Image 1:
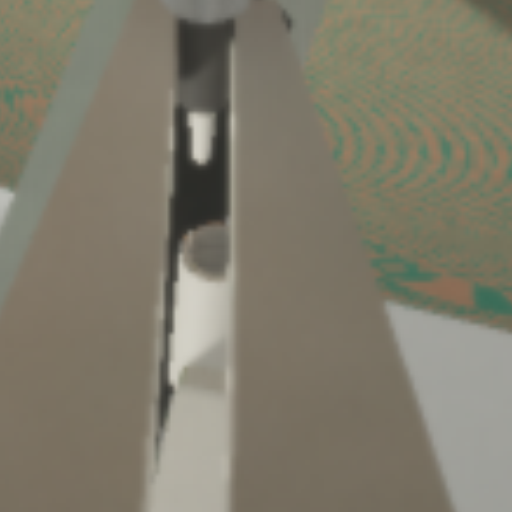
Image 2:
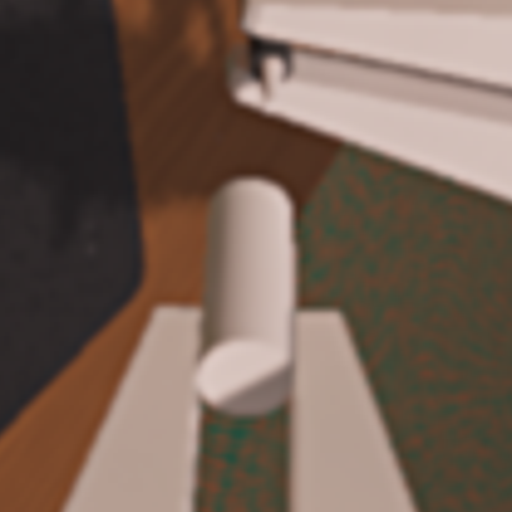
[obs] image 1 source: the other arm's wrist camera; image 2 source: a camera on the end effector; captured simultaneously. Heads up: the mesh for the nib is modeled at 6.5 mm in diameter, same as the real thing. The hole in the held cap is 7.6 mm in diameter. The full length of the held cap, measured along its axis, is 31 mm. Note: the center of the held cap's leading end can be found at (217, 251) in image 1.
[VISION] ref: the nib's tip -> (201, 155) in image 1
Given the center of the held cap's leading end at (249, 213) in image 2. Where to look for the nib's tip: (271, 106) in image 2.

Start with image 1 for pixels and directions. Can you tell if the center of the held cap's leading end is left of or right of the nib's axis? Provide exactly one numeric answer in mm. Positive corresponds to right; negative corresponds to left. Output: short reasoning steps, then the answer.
Leading end at (217, 251), nib at (201, 155)
Gap along the axis ≈ 21.9 mm
Pushed straight on, it lands at (222, 143)
Its miss has a component of 20.9 px right
Scale that way ≈ 8.37 px/mm
Offset = 20.9 / 8.37 = 2.5 mm
Answer: 2.5

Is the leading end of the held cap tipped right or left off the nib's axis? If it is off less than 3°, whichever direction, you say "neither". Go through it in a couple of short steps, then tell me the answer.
Leading end at (217, 251)
20 mm back along its center line: (207, 333)
If it were straight, that would be at (212, 333)
The difference has a component of 5.3 px left
At about 7.02 px/mm, that's 5.3 / 7.02 = 0.8 mm
Its back end leans asin(0.8 / 20) = 2° that way, so its leading end points right
Answer: neither

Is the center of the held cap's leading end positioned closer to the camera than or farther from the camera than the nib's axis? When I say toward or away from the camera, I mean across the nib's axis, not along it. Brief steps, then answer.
Image 1: leading end at (217, 251), nib at (201, 155)
Image 2: leading end at (249, 213), nib at (271, 106)
Let g be the gap along the axis, d the offset away from image 1's camera, and s the offset to the right in image 1
s ≈ 2.5 mm
In image 1 it looks 12.7 mm out along the axis: 0.65 g - 0.76 d + 0.01 s = 12.7
In image 2 it looks -2.5 mm across the axis (right is positive): -0.98 d - 0.21 s = -2.5
Solving: g = 21.9 mm, d = 2.0 mm
Answer: farther

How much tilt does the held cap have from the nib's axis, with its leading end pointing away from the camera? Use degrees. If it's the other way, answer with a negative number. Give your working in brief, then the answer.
Leading end at (217, 251)
20 mm back along its center line: (207, 333)
If it were straight, that would be at (212, 333)
The difference has a component of 0.1 px farther from the camera
At about 5.76 px/mm, that's 0.1 / 5.76 = 0.0 mm
Its back end leans asin(0.0 / 20) = 0° that way
Answer: 0
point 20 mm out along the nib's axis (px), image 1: (198, 255)
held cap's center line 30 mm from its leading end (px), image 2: (246, 371)
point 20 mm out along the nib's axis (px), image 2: (270, 191)
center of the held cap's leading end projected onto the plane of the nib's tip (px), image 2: (251, 119)

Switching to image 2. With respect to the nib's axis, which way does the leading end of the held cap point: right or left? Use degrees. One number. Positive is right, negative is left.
0
